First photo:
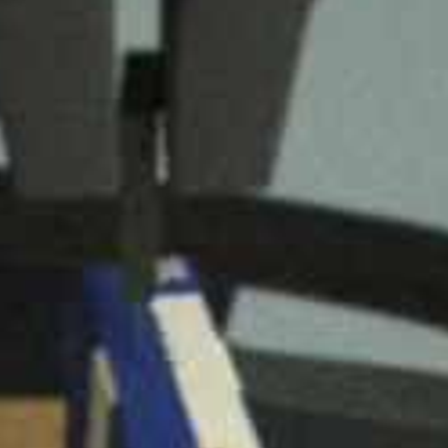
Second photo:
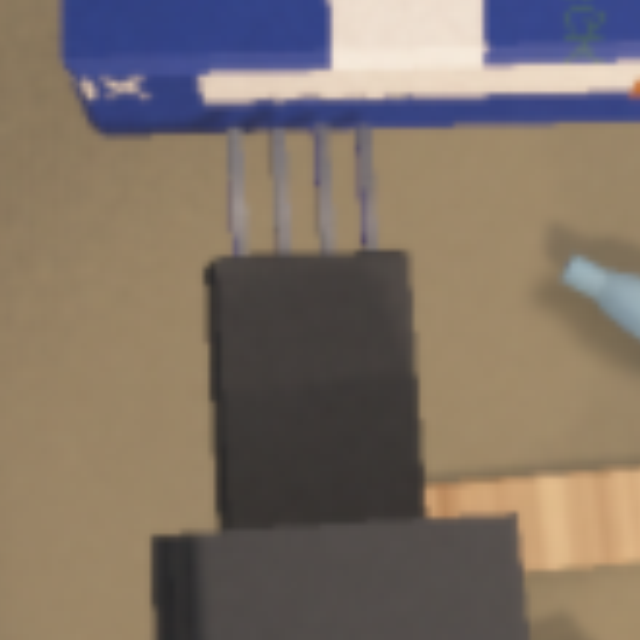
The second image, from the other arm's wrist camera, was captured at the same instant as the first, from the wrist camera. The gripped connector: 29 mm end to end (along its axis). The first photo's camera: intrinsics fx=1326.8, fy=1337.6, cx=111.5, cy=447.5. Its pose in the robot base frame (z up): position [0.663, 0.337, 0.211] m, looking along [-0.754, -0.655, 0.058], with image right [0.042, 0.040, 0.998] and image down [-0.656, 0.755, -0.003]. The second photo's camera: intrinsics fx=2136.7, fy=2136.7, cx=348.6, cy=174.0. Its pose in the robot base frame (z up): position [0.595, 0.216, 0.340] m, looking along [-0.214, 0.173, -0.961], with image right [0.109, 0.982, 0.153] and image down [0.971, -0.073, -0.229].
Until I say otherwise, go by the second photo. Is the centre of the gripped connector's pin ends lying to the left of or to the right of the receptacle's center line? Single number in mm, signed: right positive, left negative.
-2
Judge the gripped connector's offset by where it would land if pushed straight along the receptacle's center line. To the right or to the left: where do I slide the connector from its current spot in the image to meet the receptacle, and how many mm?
To the right, 2 mm
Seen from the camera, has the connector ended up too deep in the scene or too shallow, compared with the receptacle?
Too deep
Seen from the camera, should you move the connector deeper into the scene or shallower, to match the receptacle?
Shallower
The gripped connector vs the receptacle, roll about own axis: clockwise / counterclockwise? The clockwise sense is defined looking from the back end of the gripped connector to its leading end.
Clockwise
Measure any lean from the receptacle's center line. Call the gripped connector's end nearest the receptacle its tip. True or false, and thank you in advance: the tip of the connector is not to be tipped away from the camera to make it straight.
False
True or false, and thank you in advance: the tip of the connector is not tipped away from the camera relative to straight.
True
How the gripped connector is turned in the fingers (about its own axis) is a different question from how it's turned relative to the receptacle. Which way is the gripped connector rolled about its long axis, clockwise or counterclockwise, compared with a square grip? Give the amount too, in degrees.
Clockwise, 4.5 degrees
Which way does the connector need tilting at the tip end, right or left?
Right
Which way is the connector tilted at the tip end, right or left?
Left
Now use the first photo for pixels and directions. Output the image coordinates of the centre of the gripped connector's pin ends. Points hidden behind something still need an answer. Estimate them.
[139, 323]
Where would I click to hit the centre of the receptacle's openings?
[163, 340]
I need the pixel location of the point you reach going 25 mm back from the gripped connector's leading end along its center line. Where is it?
[139, 118]
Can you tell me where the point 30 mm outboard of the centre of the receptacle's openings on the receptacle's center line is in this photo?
[190, 82]
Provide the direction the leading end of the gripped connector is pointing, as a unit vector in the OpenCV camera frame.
[0.02, 0.68, 0.73]
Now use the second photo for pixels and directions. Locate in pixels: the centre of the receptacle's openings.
[331, 99]
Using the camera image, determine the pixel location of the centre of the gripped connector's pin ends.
[298, 127]
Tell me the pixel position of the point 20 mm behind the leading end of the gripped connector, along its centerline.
[319, 478]
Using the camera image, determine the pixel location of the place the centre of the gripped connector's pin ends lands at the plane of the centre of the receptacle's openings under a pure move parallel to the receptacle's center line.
[298, 110]
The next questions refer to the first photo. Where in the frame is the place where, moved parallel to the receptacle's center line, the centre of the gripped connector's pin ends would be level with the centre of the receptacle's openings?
[139, 330]
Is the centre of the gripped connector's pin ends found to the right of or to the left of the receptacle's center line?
Left
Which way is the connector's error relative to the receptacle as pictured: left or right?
Left
